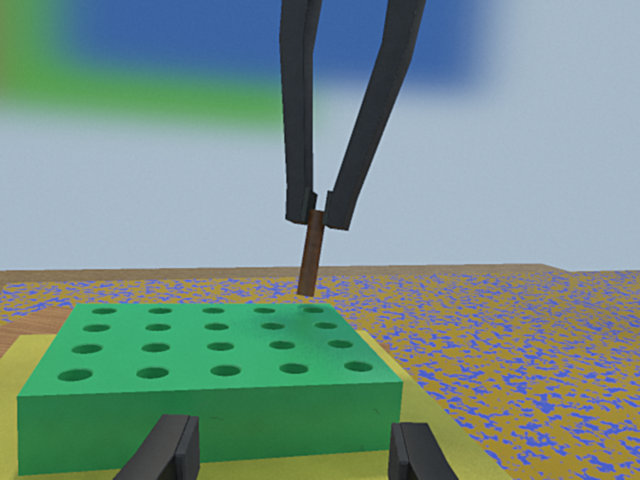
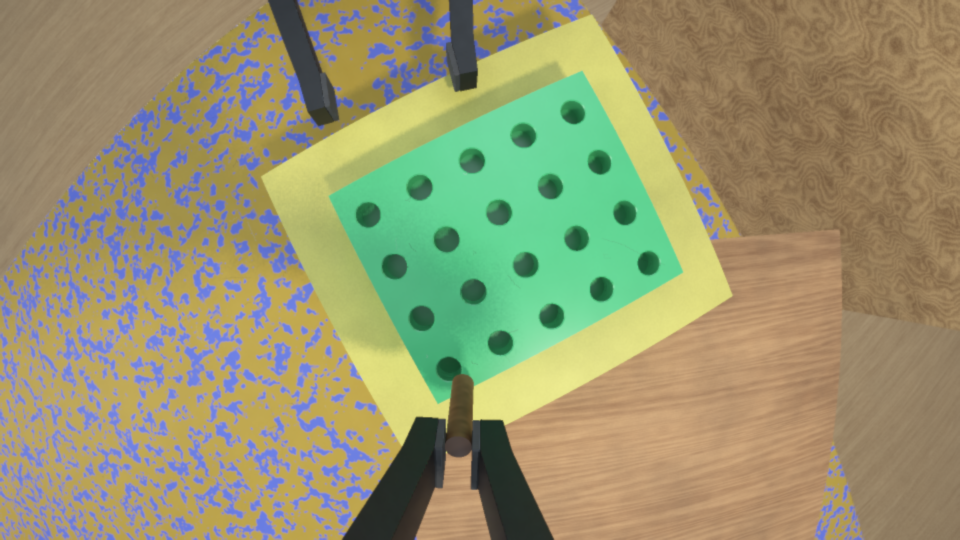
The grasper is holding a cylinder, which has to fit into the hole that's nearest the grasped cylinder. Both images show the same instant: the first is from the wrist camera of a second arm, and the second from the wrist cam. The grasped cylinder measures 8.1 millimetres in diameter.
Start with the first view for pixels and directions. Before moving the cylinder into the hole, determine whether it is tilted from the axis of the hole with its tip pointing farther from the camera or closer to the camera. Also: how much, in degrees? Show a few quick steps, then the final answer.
If it were straight, the cylinder would be seen about 75° from end-on
It's seen about 88° from end-on
Its back end leans 88 - 75 = 13° farther from the camera, so its tip points closer to the camera
=> closer, 13°
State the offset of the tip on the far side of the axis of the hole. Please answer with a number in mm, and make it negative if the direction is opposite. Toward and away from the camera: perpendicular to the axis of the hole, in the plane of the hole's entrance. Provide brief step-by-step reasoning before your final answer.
The first view: tip at [305, 295], hole at [313, 309]
The second view: tip at [462, 383], hole at [449, 369]
Let g be the gap along the axis, d the offset away from the first view's camera, and s the offset to the right in the first view
s ≈ -4.0 mm
In the first view it looks 6.1 mm out along the axis: 0.96 g + 0.27 d = 6.1
In the second view it looks 4.7 mm out along the axis: 0.25 g + 0.91 d + 0.33 s = 4.7
Solving: g = 4.9 mm, d = 5.3 mm
=> 5.3
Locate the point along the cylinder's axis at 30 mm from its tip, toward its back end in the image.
[315, 230]
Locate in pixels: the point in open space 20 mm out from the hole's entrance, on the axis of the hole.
[316, 265]
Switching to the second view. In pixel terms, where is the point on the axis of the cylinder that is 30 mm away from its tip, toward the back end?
[459, 429]
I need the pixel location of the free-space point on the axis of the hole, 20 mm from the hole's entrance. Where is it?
[447, 384]
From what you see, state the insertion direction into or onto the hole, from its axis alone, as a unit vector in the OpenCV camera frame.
[-0.04, -0.05, 1.00]
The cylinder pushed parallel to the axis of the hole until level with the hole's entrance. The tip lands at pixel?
[462, 380]
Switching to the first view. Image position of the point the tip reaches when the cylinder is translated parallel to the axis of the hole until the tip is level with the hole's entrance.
[304, 306]
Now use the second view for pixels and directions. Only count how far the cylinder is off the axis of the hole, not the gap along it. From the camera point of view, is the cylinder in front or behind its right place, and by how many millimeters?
Behind, 4.0 mm
